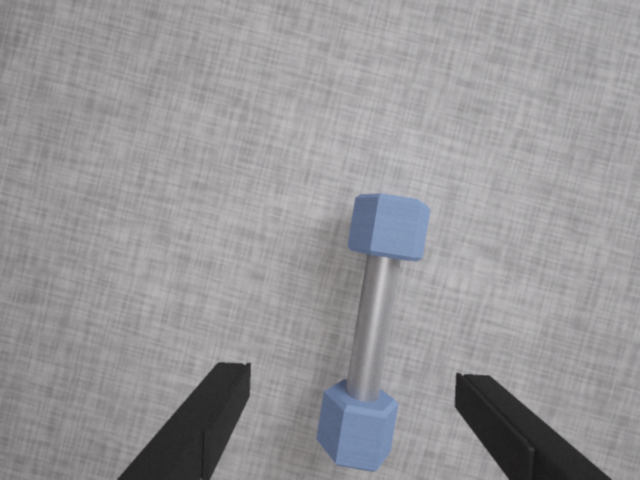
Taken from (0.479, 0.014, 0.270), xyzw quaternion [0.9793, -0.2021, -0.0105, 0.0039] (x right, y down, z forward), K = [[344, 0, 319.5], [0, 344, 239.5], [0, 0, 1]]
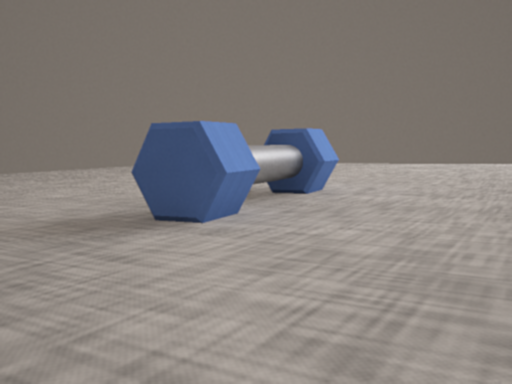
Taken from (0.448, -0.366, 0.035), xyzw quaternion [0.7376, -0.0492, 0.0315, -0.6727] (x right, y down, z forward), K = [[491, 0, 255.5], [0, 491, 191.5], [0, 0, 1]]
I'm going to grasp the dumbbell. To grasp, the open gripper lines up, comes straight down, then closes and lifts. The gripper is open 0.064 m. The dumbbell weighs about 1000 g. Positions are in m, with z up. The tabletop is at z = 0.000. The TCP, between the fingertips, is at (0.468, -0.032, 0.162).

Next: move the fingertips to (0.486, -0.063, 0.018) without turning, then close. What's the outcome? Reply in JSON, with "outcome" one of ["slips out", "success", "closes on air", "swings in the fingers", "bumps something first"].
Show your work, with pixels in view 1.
Open fingertips: (332, 326) and (420, 330)
Their height above the table: 0.018 m
Way in: clear.
The fingers overlap it by 0.017 m from their tips.
Width at the pads: 0.024 m
Once gripped, the pads press on it about 5° from head-on.
Weight: about 1000 g
Center of mass: (372, 325), 0.004 m horizontally from the middle of where it's gripped
The pads can hold that.
Answer: {"outcome": "success"}
